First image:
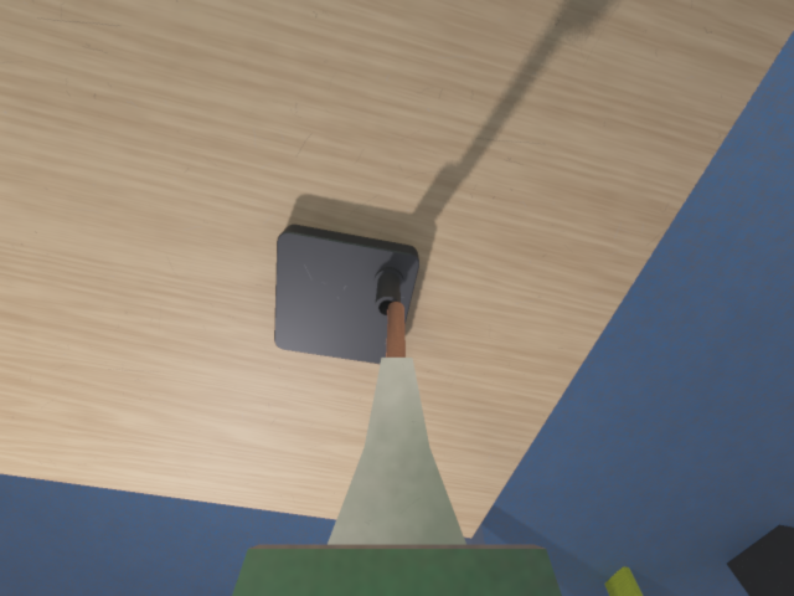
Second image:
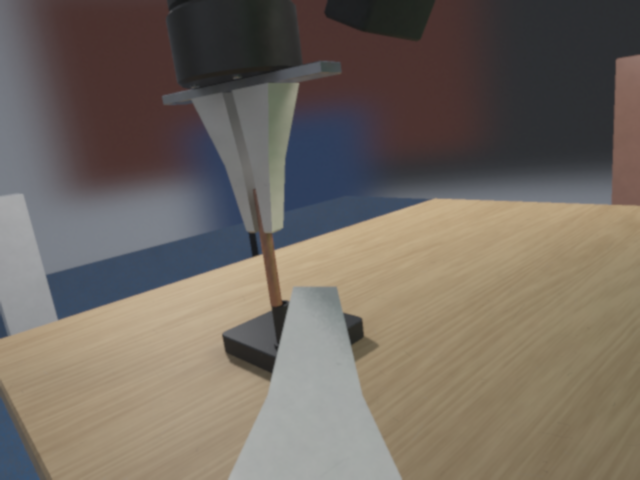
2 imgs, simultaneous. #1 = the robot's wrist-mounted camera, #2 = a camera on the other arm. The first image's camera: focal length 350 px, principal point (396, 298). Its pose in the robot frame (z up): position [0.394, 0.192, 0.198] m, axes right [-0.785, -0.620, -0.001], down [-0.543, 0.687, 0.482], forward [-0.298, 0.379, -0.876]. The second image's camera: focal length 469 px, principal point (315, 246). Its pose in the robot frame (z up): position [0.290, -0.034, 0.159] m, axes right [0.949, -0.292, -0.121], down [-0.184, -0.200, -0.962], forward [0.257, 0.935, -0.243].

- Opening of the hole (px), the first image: (387, 307)

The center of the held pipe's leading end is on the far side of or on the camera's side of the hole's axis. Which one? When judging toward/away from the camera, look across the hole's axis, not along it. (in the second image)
Camera's side

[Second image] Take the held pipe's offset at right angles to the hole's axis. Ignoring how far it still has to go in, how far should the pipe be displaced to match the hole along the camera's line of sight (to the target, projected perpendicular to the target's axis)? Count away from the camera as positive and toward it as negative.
+3.3 mm
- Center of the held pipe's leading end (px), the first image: (396, 308)
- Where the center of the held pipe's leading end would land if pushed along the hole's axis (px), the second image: (276, 305)
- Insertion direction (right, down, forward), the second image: [0.12, 0.96, 0.24]
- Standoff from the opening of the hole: 1.2 mm
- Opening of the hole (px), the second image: (280, 303)

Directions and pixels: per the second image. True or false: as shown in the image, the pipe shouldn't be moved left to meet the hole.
True

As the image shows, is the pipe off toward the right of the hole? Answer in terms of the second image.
No
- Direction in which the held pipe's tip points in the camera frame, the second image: [0.12, 0.96, 0.24]
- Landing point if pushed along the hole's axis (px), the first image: (396, 307)
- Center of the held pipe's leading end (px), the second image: (276, 304)
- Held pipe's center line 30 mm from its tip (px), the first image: (396, 344)
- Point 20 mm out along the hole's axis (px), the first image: (386, 330)
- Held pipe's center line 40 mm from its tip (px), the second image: (267, 247)
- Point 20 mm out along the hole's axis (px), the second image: (276, 275)
